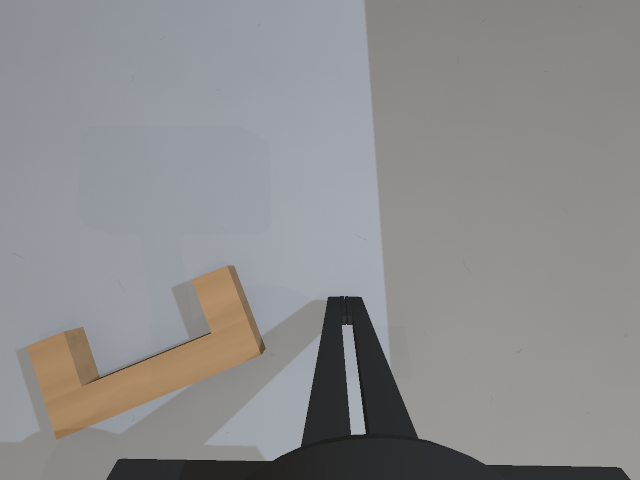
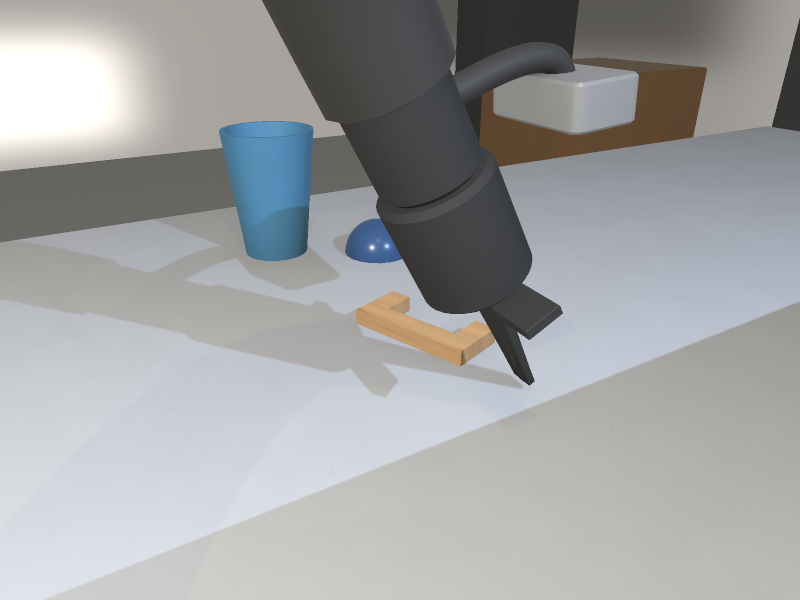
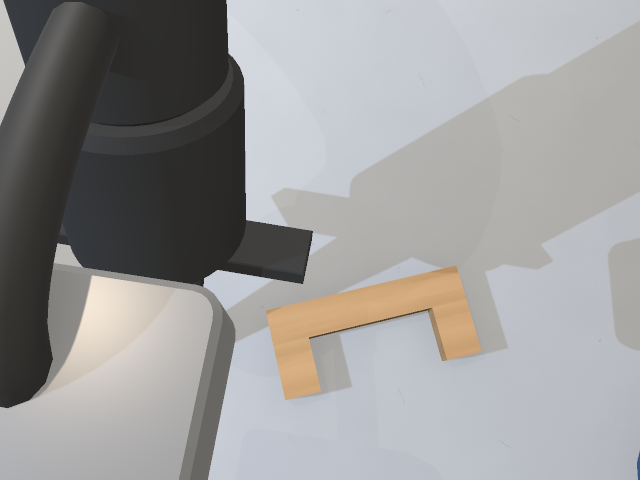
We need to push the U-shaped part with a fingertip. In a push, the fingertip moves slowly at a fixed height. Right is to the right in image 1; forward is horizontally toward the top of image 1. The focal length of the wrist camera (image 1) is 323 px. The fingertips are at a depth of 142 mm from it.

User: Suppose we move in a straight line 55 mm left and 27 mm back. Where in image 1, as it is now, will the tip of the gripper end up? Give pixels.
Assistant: (218, 362)

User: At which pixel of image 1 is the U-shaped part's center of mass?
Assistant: (154, 358)

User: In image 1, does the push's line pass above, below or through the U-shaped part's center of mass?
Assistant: Below it

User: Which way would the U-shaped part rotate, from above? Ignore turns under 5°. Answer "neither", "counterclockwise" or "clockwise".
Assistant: clockwise

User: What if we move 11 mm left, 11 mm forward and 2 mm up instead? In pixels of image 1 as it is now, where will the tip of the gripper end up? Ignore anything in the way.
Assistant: (319, 275)
